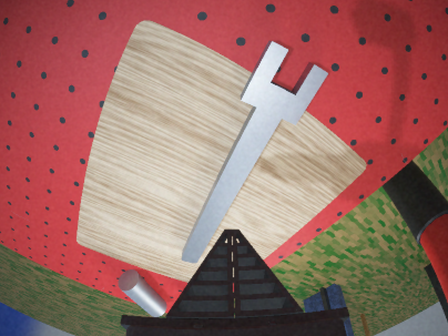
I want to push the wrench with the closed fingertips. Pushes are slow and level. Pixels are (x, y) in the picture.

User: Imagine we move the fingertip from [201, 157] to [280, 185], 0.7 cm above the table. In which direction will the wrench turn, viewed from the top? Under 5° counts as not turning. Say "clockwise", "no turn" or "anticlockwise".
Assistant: clockwise
